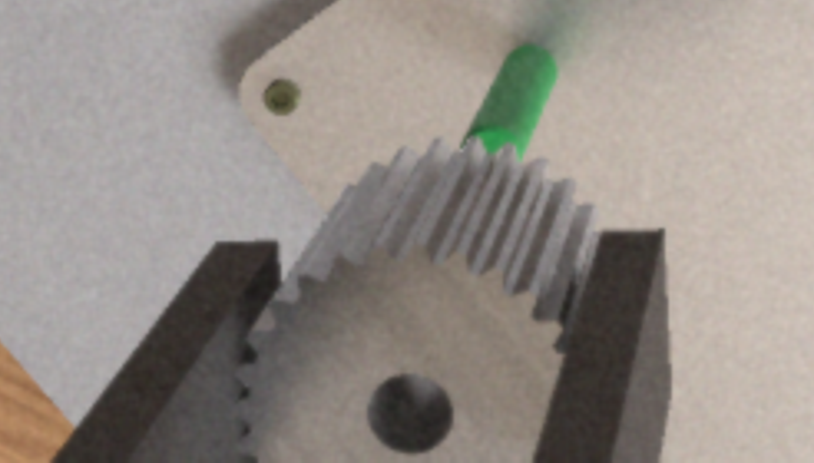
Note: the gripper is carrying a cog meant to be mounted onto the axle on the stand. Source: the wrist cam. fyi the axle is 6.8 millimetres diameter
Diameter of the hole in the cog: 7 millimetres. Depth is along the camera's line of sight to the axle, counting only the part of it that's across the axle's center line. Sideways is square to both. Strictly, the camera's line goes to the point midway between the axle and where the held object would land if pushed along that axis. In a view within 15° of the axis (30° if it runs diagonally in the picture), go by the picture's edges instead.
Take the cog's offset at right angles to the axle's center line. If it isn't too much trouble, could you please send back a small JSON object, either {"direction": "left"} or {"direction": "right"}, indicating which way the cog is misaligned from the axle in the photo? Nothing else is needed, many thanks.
{"direction": "right"}
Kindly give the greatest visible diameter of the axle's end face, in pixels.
53 px
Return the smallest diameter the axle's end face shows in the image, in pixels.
50 px
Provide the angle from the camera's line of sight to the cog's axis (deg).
28°
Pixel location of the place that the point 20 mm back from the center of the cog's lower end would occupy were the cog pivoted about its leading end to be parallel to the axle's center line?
[417, 397]
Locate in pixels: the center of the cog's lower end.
[466, 285]
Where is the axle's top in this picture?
[489, 156]
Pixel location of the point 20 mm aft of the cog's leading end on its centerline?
[417, 397]
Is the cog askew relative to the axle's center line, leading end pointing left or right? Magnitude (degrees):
0°
